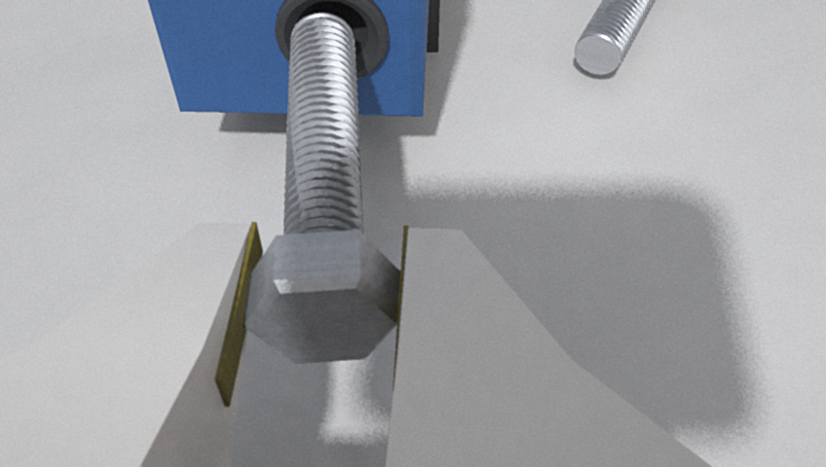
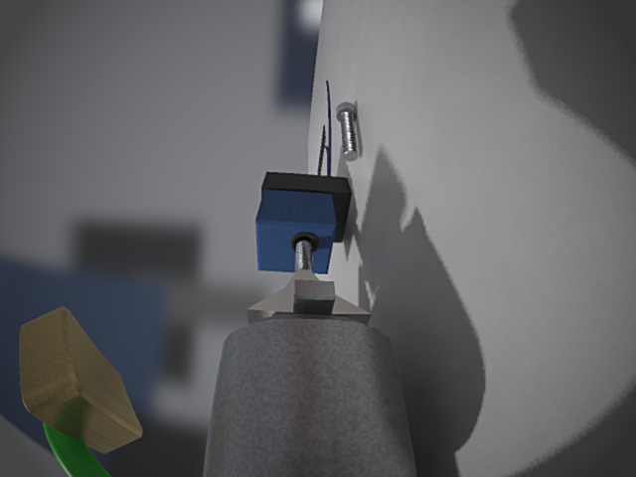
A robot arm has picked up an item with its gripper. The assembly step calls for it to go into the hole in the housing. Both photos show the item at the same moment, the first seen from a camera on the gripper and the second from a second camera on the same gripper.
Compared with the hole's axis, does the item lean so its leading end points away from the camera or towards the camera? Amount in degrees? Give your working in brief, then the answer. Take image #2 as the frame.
Leading end at (304,246)
20 mm back along its center line: (304,266)
If it were straight, that would be at (303,269)
The difference has a component of 3.0 px towards the camera
At about 1.26 px/mm, that's 3.0 / 1.26 = 2.4 mm
Its tail end leans asin(2.4 / 20) = 7° that way, so its leading end points away from the camera
Answer: away, 7°
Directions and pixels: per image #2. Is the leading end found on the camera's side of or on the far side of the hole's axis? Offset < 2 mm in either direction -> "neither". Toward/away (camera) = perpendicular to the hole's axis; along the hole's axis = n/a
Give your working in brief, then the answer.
Image #2: leading end at (304,246), hole at (304,244)
Image #1: leading end at (322,39), hole at (331,38)
Let g be the gap along the axis, d the offset away from image #2's camera, and s the offset to the right in image #2
s ≈ -0.5 mm
In image #2 it looks 1.4 mm out along the axis: 0.63 g + 0.78 d = 1.4
In image #1 it looks -1.3 mm across the axis (right is positive): -0.96 d + 0.29 s = -1.3
Solving: g = 0.7 mm, d = 1.2 mm
Answer: neither
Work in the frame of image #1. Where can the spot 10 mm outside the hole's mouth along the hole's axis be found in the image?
(324,78)
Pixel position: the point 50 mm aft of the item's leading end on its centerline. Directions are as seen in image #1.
(324,297)
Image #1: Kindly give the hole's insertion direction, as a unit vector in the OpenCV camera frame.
[0.04, -0.75, 0.66]
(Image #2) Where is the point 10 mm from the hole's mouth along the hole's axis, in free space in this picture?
(304,255)
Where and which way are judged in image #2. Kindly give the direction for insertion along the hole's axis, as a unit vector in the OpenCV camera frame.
[-0.03, -0.61, 0.79]
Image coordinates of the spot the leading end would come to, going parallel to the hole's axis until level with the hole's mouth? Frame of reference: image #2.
(304,246)
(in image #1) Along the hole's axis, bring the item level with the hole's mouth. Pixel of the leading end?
(323,36)
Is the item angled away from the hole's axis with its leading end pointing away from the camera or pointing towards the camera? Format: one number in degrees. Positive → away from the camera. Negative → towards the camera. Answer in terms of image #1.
2
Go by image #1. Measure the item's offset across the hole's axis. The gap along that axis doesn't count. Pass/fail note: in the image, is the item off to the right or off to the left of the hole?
Off to the left
